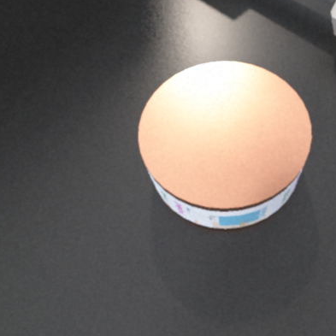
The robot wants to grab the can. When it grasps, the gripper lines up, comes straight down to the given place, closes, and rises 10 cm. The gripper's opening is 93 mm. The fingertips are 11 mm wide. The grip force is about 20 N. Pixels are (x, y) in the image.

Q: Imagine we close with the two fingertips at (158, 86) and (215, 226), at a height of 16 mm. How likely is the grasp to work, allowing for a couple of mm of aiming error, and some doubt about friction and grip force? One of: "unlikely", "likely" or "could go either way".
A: could go either way
